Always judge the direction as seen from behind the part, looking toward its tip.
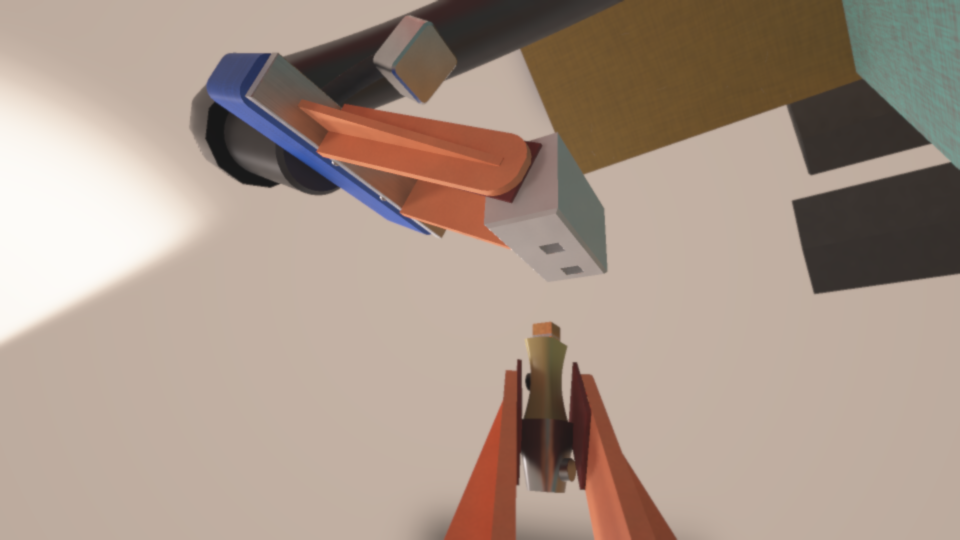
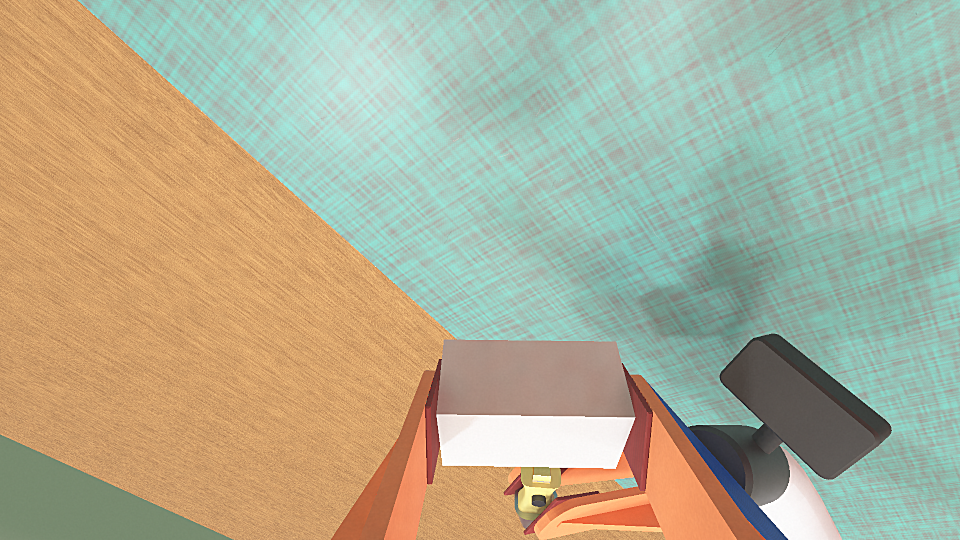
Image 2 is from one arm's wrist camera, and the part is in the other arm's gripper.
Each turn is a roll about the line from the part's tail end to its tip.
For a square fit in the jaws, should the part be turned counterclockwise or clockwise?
clockwise
